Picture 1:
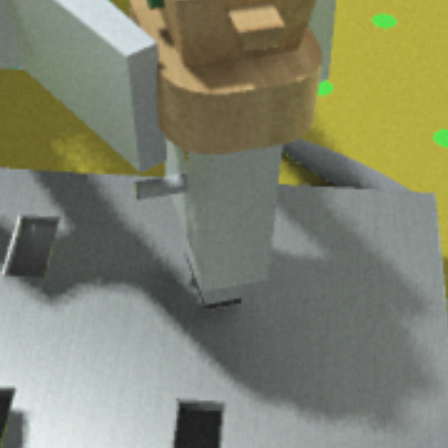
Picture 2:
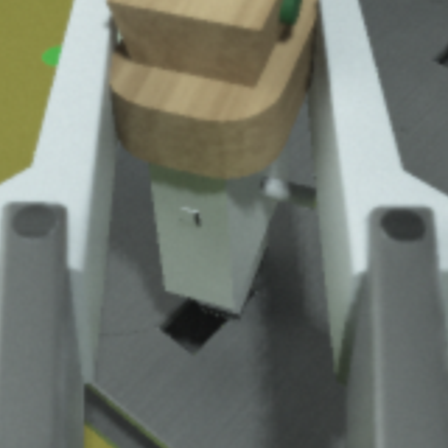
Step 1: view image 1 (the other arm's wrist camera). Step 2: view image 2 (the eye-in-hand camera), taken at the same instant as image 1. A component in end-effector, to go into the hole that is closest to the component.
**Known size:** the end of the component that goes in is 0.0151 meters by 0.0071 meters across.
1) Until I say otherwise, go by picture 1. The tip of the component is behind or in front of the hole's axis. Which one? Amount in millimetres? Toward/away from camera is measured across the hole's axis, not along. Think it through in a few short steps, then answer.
Picture 1: tip at (212, 280), hole at (216, 256)
Picture 2: tip at (234, 281), hole at (207, 307)
Let g be the gap along the axis, d the offset away from picture 1's camera, and s the offset to the right in picture 1
s ≈ -0.7 mm
In picture 1 it looks -4.7 mm out along the axis: 0.68 g + 0.73 d = -4.7
In picture 2 it looks 4.2 mm out along the axis: 0.58 g - 0.64 d + 0.5 s = 4.2
Solving: g = 0.4 mm, d = -6.8 mm
Final answer: In front, 6.8 mm
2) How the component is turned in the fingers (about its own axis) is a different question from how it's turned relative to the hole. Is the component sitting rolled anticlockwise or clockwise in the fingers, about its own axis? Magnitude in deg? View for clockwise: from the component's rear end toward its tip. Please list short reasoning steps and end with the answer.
Across its tip, its midline runs from (195, 284) to (228, 277)
Square in the fingers, that would run from (198, 288) to (226, 273)
So it's rolled about 20° clockwise
Final answer: Clockwise, 20 degrees
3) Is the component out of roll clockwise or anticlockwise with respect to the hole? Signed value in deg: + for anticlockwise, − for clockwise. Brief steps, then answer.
Across its tip, its midline runs from (195, 284) to (228, 277)
Matched to the hole, that would run from (195, 279) to (229, 282)
So it's rolled about 20° anticlockwise
Final answer: 20
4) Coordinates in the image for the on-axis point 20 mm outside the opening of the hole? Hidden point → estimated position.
(216, 181)
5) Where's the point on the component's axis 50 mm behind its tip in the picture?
(221, 58)
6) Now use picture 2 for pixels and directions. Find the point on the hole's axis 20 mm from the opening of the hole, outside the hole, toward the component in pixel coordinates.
(204, 230)
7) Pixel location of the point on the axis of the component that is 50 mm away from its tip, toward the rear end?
(220, 63)
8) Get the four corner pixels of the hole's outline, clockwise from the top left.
(158, 325), (220, 266), (255, 289), (194, 352)
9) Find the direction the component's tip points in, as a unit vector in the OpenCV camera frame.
[0.05, 0.75, 0.66]
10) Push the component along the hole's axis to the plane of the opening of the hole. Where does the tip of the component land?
(234, 282)
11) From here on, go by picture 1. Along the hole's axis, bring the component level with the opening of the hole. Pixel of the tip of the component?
(212, 282)
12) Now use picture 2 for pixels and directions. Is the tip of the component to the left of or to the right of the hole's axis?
Right
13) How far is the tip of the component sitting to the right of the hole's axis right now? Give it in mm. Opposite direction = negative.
4.6
